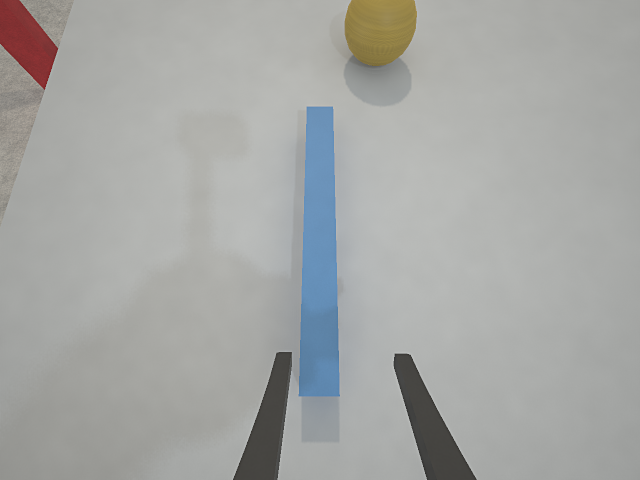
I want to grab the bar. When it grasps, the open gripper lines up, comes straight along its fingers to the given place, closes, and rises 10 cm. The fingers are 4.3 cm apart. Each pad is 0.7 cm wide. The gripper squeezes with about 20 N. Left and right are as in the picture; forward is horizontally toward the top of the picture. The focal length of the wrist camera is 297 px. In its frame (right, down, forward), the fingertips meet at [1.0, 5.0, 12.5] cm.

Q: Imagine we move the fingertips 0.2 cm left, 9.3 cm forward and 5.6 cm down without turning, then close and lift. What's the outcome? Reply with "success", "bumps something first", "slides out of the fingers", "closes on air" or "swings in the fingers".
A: success

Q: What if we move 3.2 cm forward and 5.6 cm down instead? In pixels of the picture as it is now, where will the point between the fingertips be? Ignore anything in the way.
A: [334, 309]

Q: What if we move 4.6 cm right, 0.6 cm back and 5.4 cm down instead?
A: [415, 374]

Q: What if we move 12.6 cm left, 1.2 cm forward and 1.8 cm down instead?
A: [82, 334]
